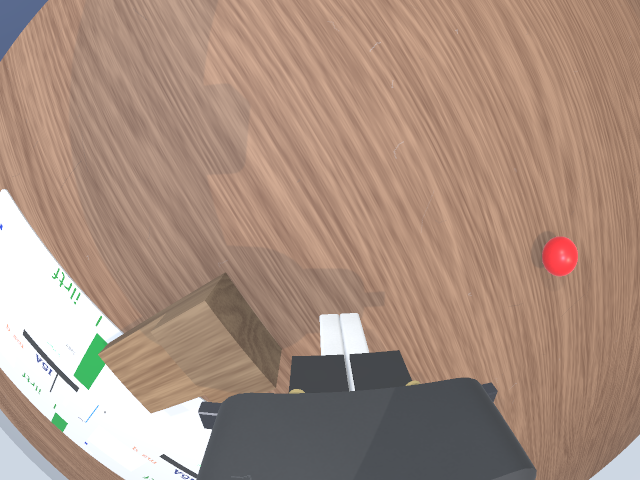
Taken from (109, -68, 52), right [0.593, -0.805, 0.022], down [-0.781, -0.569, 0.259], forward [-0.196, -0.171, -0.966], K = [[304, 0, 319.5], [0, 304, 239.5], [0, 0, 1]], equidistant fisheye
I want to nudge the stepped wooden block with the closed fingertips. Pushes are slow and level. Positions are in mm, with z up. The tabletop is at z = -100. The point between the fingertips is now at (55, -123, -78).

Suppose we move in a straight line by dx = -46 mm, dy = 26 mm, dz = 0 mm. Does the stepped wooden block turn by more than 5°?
No
